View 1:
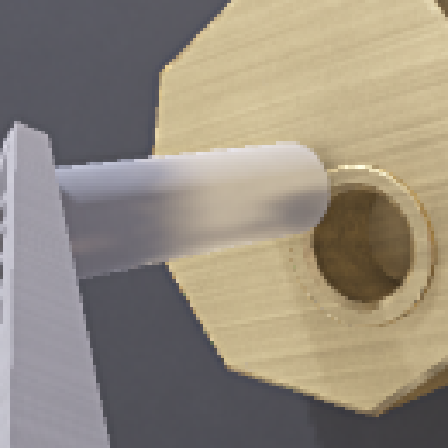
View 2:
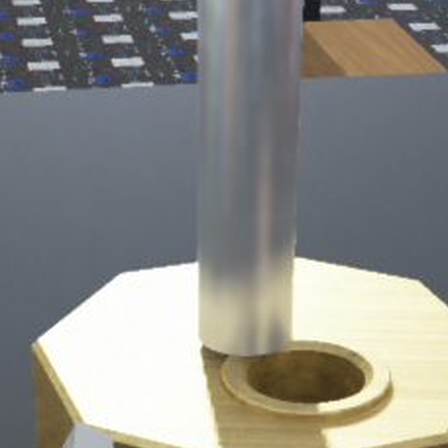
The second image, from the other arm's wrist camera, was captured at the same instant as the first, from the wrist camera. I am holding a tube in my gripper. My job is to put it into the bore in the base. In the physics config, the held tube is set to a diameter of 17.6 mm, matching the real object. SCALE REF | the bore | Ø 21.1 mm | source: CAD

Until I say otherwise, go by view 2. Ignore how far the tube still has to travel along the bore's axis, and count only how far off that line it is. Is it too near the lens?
No
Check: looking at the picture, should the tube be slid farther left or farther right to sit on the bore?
Farther right
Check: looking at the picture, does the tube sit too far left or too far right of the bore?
Too far left
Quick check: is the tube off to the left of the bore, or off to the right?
It's off to the left.
